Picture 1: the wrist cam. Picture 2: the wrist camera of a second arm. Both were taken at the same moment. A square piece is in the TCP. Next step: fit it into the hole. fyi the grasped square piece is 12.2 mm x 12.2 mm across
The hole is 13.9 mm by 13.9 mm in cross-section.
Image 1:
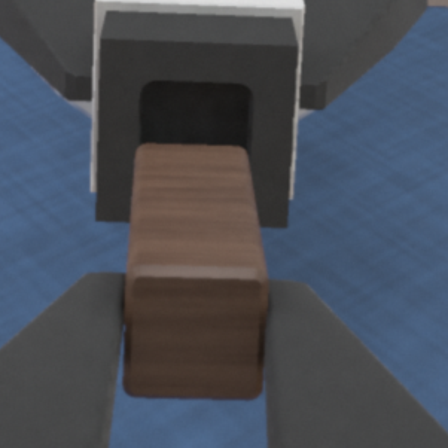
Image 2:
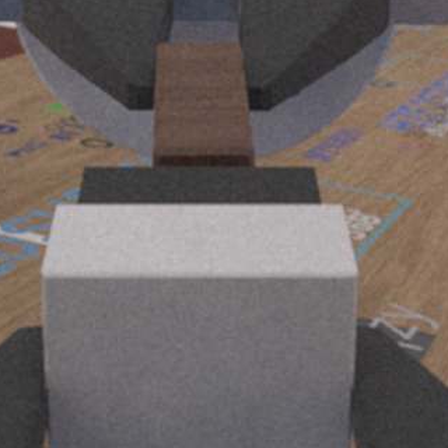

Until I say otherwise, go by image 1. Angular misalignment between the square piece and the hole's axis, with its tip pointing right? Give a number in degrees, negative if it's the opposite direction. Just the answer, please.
-1.2

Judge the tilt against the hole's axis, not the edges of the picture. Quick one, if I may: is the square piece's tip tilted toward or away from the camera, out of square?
Away

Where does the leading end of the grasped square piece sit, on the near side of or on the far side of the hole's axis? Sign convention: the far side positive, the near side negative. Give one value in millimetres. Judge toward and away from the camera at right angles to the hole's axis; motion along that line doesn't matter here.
0

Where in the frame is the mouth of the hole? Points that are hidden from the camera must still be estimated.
(195, 135)

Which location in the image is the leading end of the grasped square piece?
(189, 196)

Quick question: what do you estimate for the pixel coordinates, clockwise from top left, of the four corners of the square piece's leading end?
(142, 147), (241, 150), (236, 244), (138, 241)

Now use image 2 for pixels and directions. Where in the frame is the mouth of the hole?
(199, 269)

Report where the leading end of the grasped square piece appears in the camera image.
(203, 194)

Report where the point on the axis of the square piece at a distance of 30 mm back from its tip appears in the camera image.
(198, 85)

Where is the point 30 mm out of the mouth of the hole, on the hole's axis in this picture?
(199, 150)

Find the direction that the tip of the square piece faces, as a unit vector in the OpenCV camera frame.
[0.02, 0.34, -0.94]

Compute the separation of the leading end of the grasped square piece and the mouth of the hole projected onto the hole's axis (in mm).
17 mm

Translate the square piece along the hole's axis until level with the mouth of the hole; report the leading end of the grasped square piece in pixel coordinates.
(204, 268)

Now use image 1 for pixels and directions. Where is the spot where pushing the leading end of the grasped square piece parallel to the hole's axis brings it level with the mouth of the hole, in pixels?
(191, 134)
